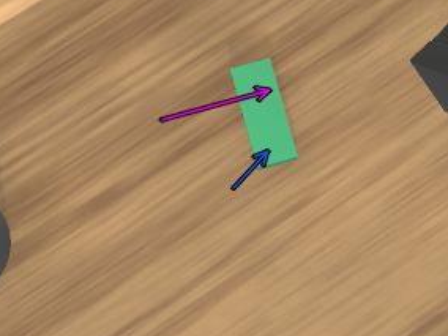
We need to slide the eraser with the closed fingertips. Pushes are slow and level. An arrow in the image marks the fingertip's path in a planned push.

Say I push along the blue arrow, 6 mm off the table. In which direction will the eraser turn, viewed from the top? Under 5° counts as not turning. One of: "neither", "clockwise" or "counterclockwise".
counterclockwise
